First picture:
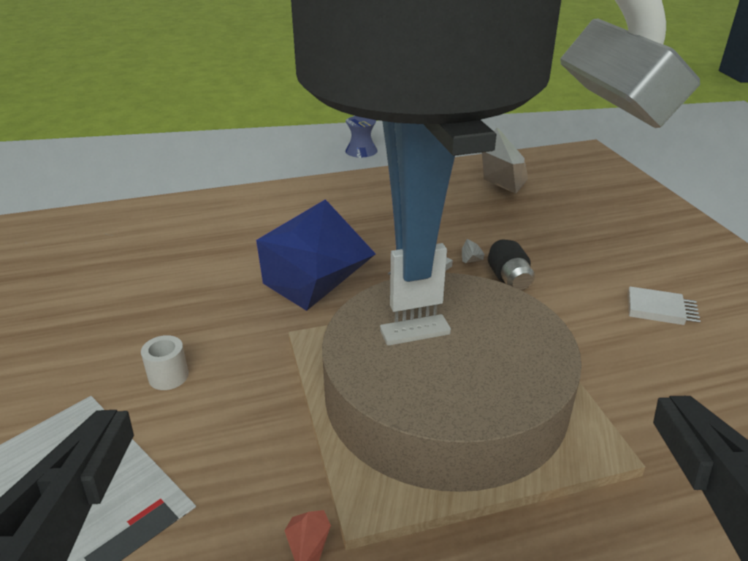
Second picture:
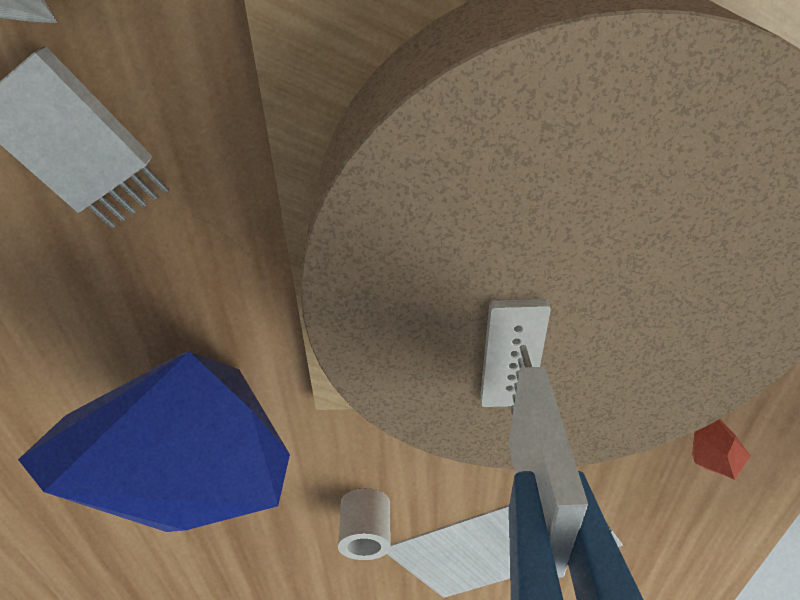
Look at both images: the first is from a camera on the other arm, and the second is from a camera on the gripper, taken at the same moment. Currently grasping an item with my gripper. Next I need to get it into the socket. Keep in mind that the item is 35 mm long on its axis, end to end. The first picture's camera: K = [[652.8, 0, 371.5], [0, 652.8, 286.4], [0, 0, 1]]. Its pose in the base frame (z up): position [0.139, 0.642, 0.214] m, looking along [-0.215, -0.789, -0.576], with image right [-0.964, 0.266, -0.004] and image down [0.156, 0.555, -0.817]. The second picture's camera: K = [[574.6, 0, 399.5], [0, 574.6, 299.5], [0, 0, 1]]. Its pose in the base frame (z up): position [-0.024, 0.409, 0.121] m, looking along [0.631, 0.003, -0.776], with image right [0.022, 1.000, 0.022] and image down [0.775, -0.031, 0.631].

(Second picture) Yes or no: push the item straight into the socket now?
Yes. It's lined up and straight, so slide it straight in.
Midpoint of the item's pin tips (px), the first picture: (415, 318)
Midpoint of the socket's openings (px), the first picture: (415, 327)
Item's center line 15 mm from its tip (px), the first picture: (417, 290)
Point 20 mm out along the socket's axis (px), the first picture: (417, 290)
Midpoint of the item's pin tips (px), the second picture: (518, 378)
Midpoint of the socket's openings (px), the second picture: (513, 360)
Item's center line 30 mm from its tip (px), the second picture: (553, 515)
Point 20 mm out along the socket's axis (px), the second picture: (532, 438)
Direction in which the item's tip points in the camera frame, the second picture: [-0.03, -0.63, 0.77]
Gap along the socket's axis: 5.1 mm
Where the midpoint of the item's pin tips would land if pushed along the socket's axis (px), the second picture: (513, 360)
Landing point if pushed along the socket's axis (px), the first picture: (415, 327)
